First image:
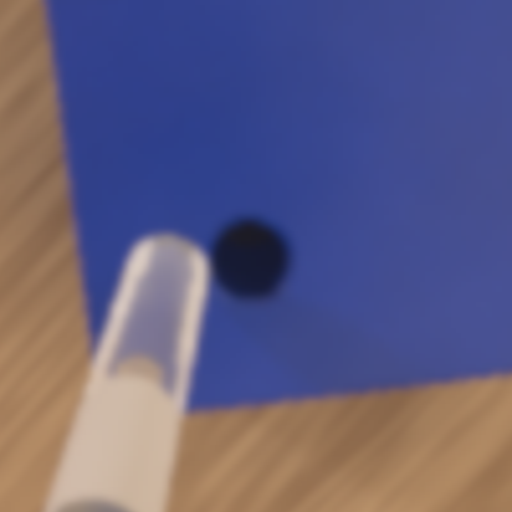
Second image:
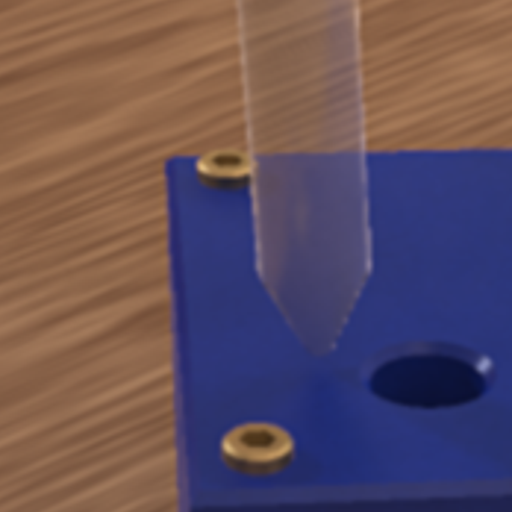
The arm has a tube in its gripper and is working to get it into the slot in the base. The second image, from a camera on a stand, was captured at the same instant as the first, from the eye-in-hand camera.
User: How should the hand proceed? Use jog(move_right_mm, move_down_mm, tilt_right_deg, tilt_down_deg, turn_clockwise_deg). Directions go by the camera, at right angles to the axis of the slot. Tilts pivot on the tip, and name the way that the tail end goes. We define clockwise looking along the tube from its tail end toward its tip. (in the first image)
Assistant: jog(8.9, 1.2, 2, -9, 0)
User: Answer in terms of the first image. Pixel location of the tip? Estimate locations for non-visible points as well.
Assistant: [172, 252]
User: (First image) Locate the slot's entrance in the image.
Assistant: [249, 261]
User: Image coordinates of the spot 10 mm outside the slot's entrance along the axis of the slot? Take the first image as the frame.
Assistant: [249, 275]
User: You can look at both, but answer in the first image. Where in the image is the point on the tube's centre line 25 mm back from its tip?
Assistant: [154, 324]
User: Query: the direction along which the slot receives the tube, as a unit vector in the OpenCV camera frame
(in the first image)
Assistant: [0.05, -0.12, 0.99]
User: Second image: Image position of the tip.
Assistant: [319, 347]
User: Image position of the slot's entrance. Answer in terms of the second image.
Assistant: [428, 373]
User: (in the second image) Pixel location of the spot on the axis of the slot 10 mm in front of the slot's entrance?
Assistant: [430, 264]
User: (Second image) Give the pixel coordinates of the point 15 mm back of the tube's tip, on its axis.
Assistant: [309, 194]
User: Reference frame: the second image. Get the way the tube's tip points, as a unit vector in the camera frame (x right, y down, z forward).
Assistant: [0.00, 0.73, 0.69]
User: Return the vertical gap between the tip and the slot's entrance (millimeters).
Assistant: 1.5 mm
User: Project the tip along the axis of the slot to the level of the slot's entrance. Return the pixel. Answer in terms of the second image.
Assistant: [319, 363]
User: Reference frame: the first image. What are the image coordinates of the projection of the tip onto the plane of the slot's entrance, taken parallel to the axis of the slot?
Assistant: [173, 251]
